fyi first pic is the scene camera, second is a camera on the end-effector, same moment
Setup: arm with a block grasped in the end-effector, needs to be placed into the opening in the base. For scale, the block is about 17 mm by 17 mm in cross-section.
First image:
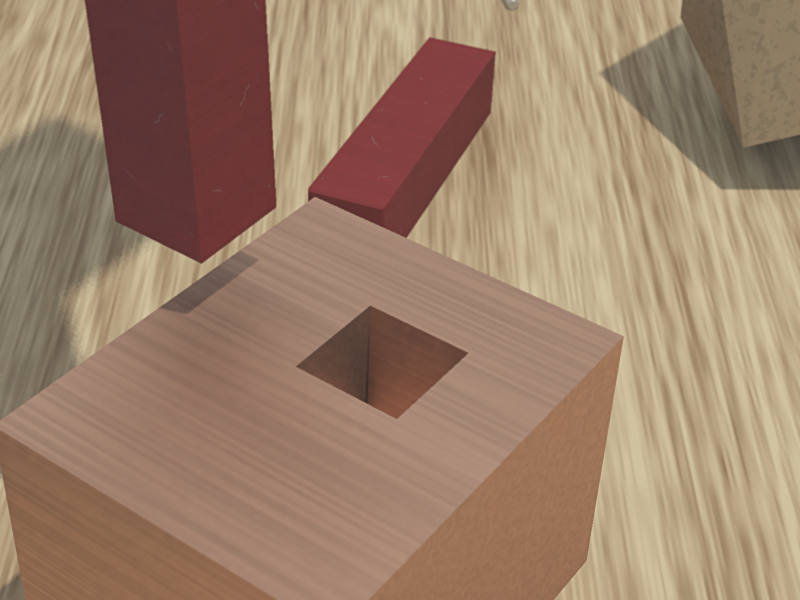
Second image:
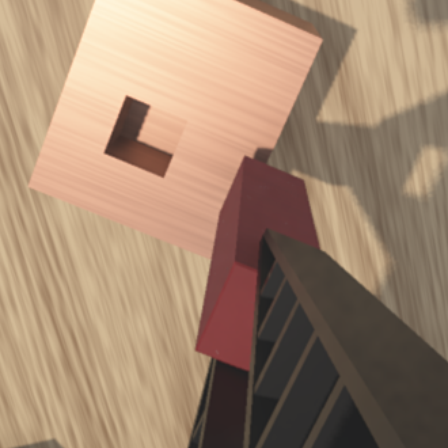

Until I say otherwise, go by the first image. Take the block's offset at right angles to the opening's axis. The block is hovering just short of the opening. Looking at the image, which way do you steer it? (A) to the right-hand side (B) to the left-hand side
A
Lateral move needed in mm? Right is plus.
26.9 mm
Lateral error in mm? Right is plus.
-26.9 mm
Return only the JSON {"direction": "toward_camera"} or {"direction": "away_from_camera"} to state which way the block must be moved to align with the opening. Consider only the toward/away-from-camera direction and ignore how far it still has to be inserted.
{"direction": "toward_camera"}
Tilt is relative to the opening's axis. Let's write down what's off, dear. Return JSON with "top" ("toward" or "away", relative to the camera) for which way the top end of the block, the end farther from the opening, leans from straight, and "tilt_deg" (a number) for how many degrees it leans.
{"top": "toward", "tilt_deg": 2}
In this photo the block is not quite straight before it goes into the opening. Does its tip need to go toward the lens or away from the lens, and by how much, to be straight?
Toward the lens, 2°
